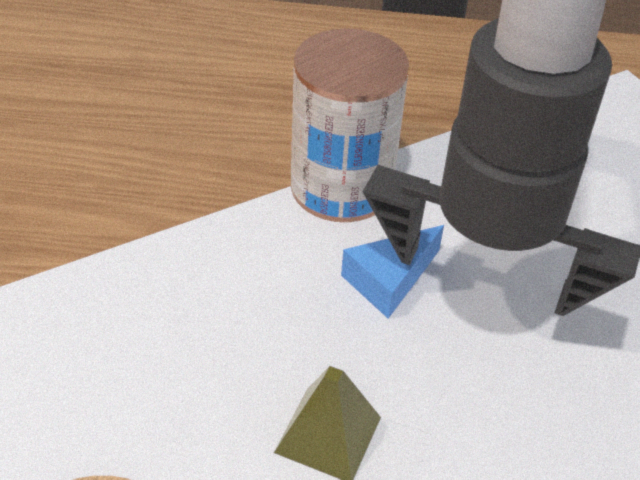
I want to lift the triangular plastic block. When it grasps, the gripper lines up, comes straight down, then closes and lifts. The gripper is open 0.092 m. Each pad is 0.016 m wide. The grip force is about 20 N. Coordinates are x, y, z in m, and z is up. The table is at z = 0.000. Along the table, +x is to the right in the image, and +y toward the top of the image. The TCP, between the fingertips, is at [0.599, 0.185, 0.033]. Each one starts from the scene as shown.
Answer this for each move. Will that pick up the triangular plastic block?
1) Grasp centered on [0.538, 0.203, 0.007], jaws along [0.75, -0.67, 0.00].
Yes.
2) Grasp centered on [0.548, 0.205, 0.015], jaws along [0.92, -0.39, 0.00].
Yes.
